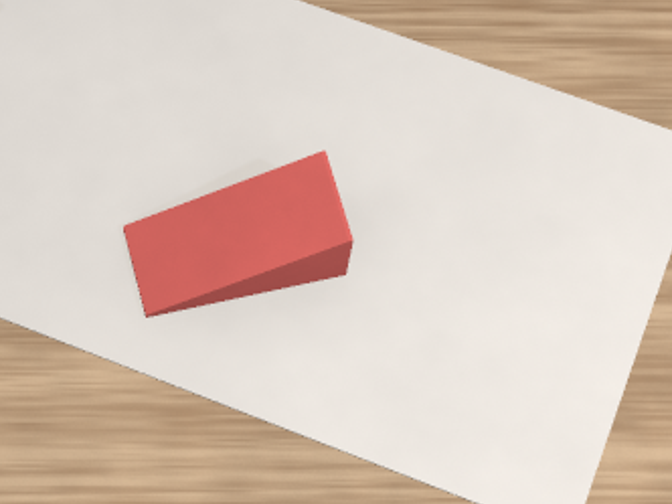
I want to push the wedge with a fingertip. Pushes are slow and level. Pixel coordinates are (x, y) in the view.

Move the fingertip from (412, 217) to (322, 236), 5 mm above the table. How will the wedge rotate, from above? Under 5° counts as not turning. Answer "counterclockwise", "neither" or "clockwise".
neither
